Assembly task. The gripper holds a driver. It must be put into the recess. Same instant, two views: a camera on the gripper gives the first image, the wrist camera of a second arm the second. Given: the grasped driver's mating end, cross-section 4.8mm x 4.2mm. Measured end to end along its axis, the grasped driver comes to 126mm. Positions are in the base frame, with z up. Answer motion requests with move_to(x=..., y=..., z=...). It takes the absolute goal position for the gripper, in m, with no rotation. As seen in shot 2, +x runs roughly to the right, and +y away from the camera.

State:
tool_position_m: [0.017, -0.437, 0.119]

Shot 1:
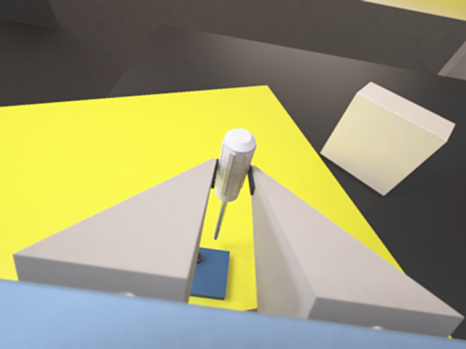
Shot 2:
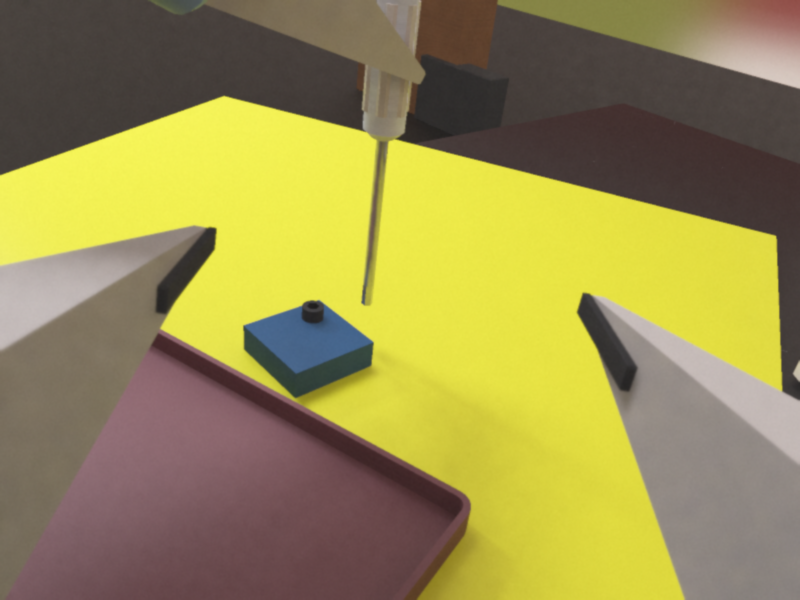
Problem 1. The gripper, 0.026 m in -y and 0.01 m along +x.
move_to(x=0.027, y=-0.463, z=0.119)
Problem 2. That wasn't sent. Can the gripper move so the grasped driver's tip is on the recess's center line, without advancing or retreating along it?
move_to(x=-0.005, y=-0.439, z=0.119)
